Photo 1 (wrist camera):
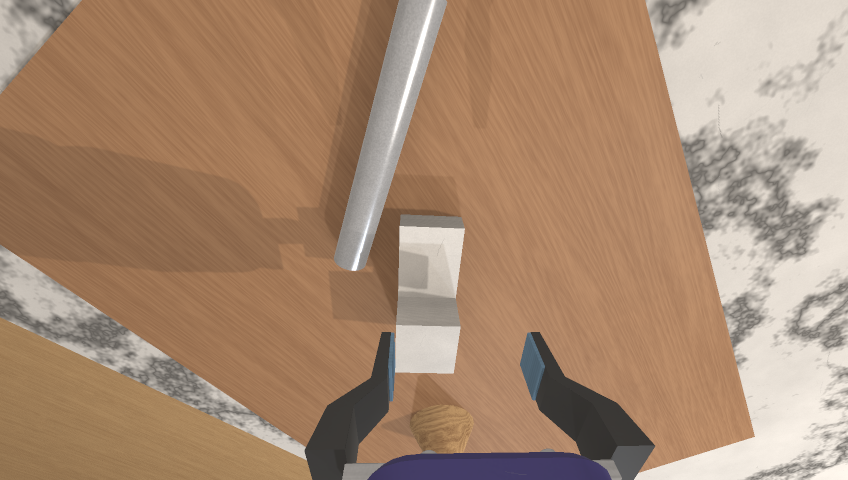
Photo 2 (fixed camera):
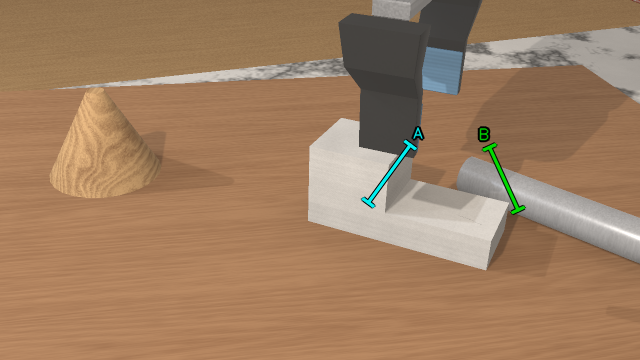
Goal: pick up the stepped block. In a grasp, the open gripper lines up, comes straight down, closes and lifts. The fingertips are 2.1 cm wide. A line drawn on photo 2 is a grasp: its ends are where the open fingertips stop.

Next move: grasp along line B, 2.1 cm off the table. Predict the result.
The fingers miss it, and close on air.
